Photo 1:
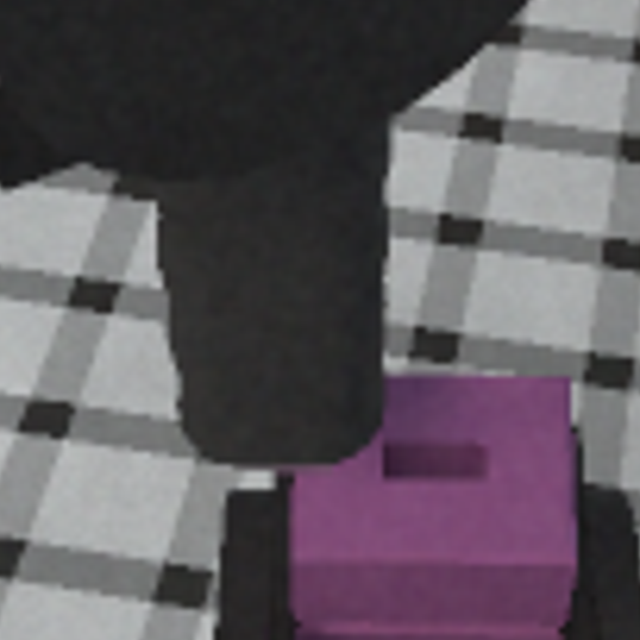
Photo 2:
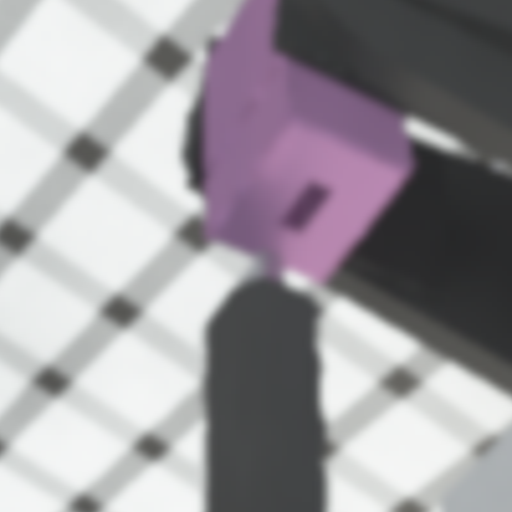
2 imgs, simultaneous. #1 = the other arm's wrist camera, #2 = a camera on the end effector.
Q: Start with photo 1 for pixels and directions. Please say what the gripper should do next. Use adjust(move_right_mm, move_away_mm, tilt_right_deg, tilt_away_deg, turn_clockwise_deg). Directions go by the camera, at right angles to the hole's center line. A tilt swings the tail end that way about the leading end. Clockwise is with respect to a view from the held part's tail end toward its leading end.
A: adjust(7.5, -0.2, 0, 0, -1)
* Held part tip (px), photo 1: (285, 456)
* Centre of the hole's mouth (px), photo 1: (434, 461)
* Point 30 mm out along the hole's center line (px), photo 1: (462, 49)
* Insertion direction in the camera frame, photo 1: [0.00, 0.49, 0.87]
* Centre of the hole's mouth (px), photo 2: (305, 207)
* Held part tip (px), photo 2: (259, 270)
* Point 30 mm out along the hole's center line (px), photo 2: (320, 503)
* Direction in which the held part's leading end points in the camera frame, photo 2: [-0.02, -0.82, 0.57]
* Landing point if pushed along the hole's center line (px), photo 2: (259, 268)
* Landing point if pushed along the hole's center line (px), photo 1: (285, 457)
